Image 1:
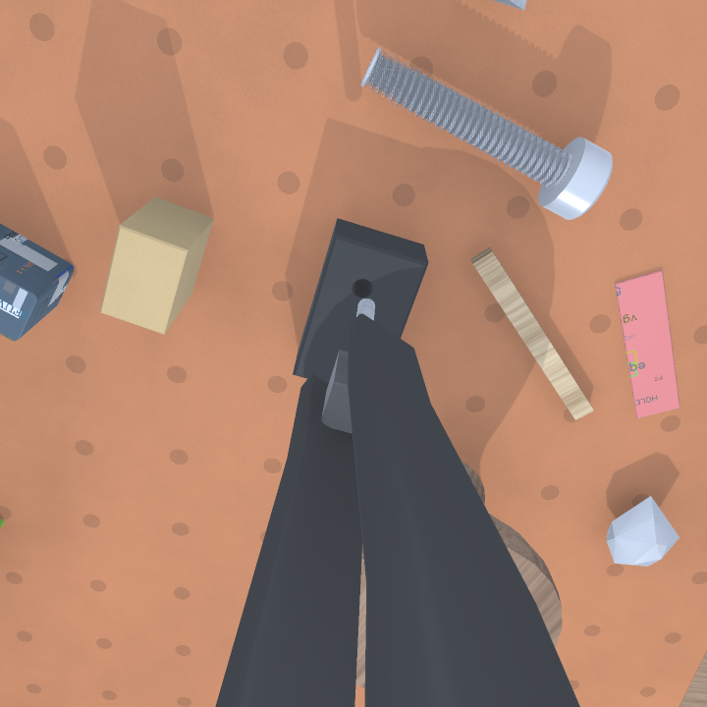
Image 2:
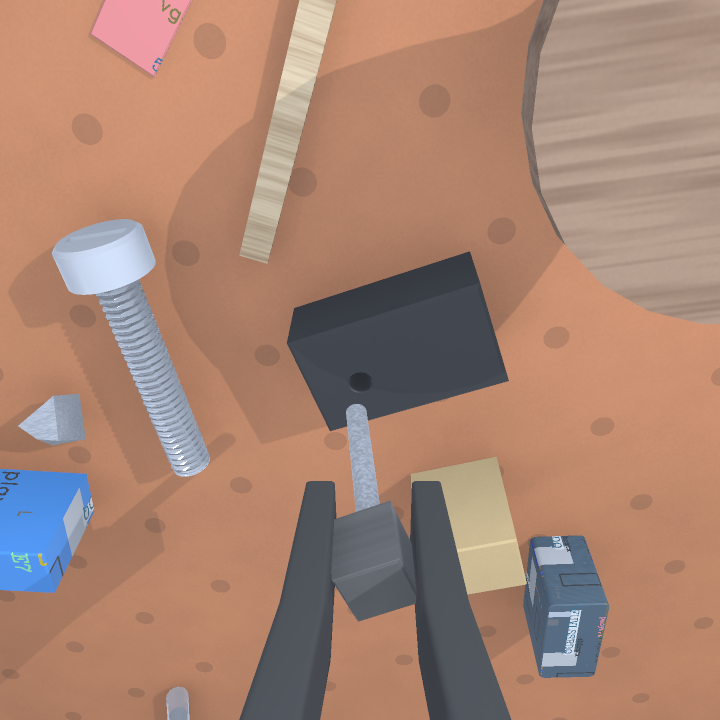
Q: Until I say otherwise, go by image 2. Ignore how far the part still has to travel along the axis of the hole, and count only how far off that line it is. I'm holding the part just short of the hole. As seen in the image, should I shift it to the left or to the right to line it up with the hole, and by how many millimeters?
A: To the right, 1 mm

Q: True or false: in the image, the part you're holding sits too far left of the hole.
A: True

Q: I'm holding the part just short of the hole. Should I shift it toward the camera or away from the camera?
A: I should shift it away from the camera.

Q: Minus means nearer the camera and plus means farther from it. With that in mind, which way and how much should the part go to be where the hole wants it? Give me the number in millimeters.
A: +1 mm

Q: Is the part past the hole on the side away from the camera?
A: No

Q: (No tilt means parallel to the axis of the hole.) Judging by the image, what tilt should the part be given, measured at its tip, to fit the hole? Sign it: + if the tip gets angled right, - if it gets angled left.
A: 5°

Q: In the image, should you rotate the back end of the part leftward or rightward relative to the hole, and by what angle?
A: Leftward, 5°

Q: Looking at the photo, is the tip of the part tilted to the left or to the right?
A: To the left.
